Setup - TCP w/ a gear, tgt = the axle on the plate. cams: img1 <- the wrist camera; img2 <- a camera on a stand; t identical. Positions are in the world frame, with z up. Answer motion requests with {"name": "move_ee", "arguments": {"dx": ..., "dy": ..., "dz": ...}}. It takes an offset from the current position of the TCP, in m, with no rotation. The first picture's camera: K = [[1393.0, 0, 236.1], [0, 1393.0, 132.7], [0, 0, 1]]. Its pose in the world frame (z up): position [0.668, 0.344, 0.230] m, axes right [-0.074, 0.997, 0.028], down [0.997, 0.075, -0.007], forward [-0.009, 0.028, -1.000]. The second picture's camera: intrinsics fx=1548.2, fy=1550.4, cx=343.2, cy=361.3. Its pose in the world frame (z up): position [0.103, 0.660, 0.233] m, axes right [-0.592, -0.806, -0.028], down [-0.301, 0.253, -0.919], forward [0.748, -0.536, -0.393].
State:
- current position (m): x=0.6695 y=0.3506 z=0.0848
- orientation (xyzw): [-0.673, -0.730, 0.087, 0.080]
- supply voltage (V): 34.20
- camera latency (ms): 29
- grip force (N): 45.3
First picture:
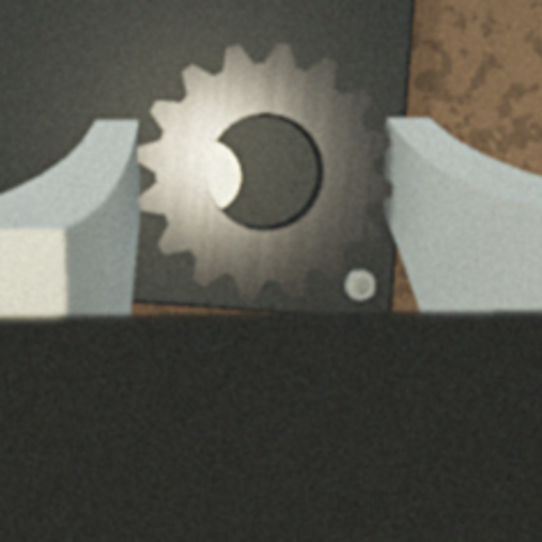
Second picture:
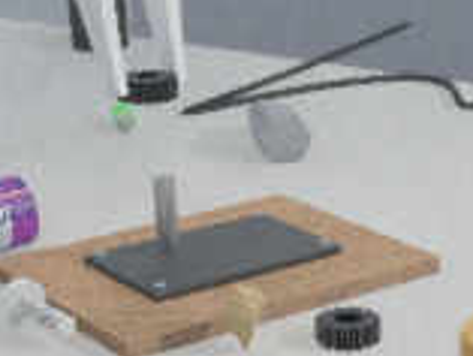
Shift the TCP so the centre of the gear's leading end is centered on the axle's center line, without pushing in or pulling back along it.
{"name": "move_ee", "arguments": {"dx": 0.0019, "dy": -0.0058, "dz": 0.0000}}
